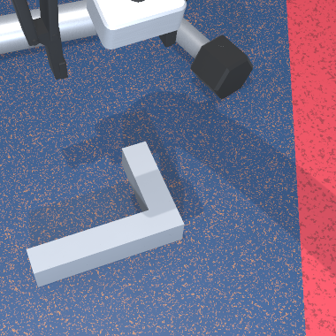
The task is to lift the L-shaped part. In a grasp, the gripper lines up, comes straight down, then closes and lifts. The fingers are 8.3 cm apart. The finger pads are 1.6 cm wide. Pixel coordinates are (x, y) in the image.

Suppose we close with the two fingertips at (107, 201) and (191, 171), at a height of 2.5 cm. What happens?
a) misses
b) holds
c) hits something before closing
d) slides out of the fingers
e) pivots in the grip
b
